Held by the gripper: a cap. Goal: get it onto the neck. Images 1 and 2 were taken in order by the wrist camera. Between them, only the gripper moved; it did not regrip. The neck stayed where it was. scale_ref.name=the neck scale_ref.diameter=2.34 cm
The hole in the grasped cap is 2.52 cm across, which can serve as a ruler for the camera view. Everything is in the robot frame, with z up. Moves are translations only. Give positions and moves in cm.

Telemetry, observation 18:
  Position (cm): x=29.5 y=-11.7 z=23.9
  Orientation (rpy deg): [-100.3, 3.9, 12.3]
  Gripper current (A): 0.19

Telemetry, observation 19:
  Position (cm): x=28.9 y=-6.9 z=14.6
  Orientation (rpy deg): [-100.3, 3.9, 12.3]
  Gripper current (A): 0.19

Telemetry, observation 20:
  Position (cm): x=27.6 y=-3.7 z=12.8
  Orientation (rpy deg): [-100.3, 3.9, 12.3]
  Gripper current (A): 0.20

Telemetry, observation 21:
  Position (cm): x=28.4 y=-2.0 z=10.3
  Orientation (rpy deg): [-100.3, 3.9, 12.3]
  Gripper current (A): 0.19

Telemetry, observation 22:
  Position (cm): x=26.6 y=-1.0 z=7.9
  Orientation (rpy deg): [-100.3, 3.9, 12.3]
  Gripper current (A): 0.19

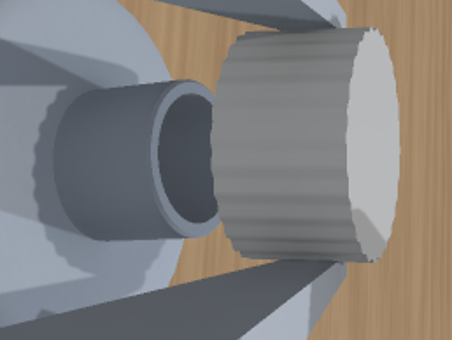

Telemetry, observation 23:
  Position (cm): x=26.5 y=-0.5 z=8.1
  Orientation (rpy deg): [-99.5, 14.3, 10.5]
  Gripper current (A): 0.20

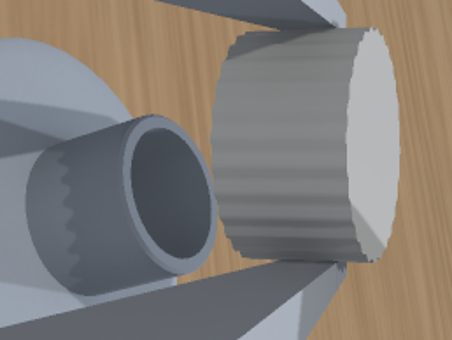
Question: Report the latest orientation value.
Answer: [-99.5, 14.3, 10.5]
